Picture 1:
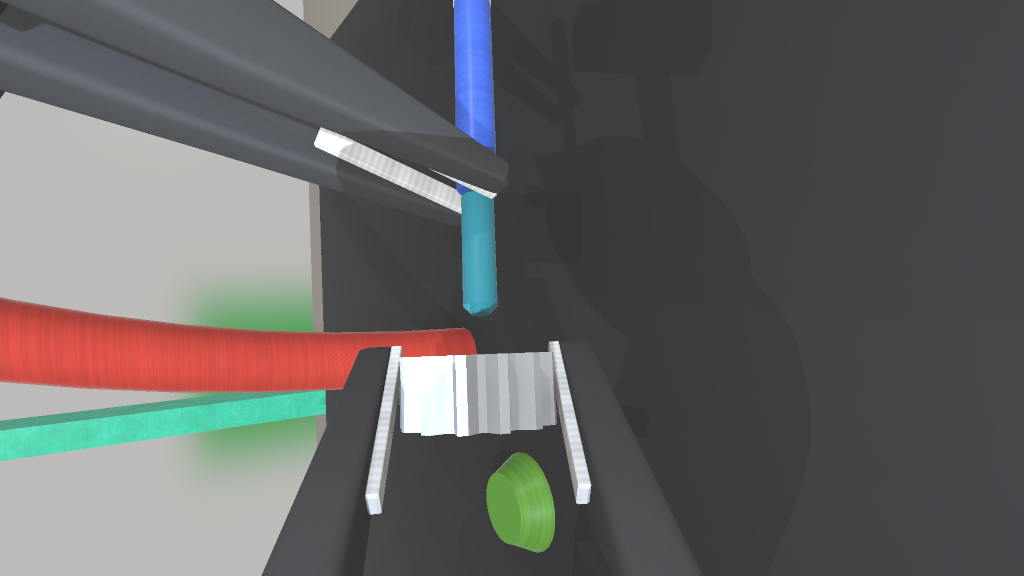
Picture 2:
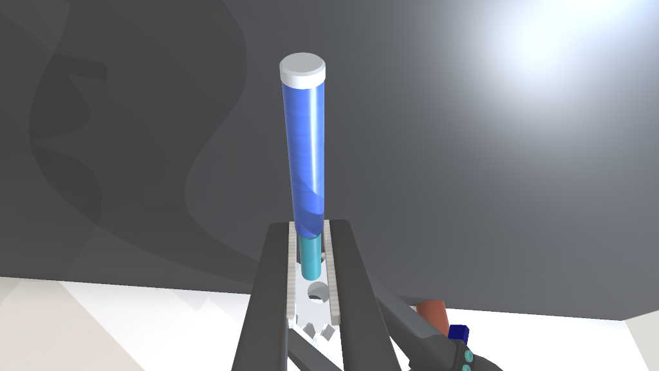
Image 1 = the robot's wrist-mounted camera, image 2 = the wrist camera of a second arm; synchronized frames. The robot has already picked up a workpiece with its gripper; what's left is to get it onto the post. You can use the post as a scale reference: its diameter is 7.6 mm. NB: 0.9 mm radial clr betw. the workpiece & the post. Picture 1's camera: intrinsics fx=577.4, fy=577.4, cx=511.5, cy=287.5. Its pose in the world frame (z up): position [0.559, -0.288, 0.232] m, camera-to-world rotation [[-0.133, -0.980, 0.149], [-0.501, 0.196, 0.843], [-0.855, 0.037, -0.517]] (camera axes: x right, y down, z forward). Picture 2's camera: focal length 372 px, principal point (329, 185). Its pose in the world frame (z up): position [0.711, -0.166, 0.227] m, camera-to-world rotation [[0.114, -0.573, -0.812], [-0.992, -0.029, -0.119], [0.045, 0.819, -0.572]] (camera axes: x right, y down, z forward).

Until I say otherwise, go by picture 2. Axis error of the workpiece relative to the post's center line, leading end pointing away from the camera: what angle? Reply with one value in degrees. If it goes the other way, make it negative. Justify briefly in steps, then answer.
Leading end at (318, 292)
10 mm back along its center line: (315, 301)
If it were straight, that would be at (319, 303)
The difference has a component of 2.0 px away from the camera
At about 2.22 px/mm, that's 2.0 / 2.22 = 0.9 mm
Its rear end leans asin(0.9 / 10) = 5° that way, so its leading end points toward the camera
Answer: -5
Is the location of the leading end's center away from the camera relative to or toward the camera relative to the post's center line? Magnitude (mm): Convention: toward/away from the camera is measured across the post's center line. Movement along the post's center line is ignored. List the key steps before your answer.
Picture 2: leading end at (318, 292), post at (311, 274)
Picture 1: leading end at (476, 354), post at (480, 313)
Let g be the gap along the axis, d the offset away from picture 2's camera, and s the offset to the right in picture 2
s ≈ 2.8 mm
In picture 2 it looks 7.2 mm out along the axis: 0.51 g - 0.86 d + 0.02 s = 7.2
In picture 1 it looks 8.5 mm out along the axis: 0.96 g + 0.12 d - 0.24 s = 8.5
Solving: g = 9.9 mm, d = -2.5 mm
Answer: toward, 2.5 mm
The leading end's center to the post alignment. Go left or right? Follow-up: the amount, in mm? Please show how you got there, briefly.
Leading end at (318, 292), post at (311, 274)
Gap along the axis ≈ 9.8 mm
Pushed straight on, it lands at (318, 279)
Its miss has a component of 7.1 px right
Scale that way ≈ 2.59 px/mm
Offset = 7.1 / 2.59 = 2.7 mm
Answer: left, 2.7 mm
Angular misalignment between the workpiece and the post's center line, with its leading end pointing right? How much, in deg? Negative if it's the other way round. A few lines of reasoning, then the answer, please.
Leading end at (318, 292)
10 mm back along its center line: (315, 301)
If it were straight, that would be at (319, 303)
The difference has a component of 4.0 px left
At about 2.37 px/mm, that's 4.0 / 2.37 = 1.7 mm
Its rear end leans asin(1.7 / 10) = 10° that way, so its leading end points right
Answer: +10
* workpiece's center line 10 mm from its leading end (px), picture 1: (478, 403)
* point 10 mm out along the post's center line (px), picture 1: (481, 359)
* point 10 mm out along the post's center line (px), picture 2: (312, 287)
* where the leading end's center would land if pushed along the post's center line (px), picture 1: (475, 309)
